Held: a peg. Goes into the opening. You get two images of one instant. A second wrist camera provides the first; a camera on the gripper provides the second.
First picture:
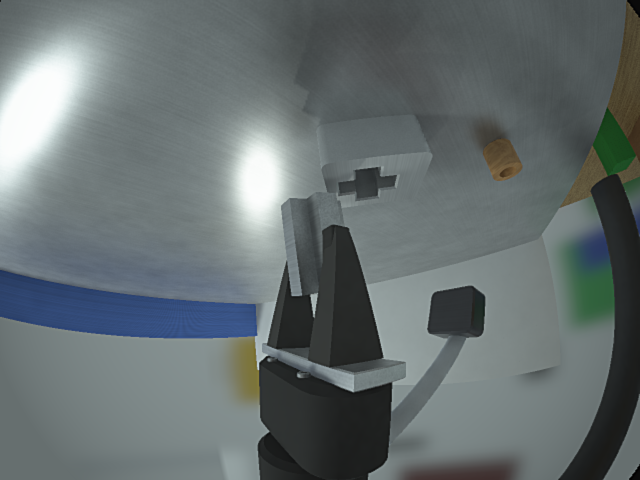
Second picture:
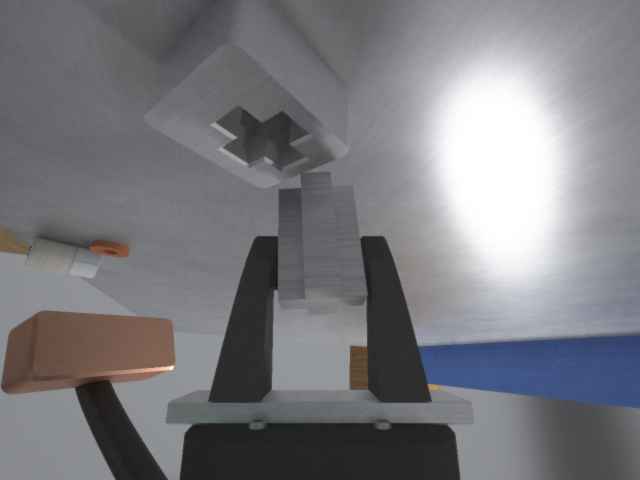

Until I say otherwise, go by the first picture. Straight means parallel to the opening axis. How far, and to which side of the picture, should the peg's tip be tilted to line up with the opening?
2° to the right

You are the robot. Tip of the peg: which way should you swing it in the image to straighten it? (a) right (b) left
a

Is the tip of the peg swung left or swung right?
It's swung left.

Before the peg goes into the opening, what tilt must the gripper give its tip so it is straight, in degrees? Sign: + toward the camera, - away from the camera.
-9°

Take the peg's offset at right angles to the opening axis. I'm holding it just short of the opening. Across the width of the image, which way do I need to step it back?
To the right.

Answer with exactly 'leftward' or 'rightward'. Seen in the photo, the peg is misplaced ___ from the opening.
leftward
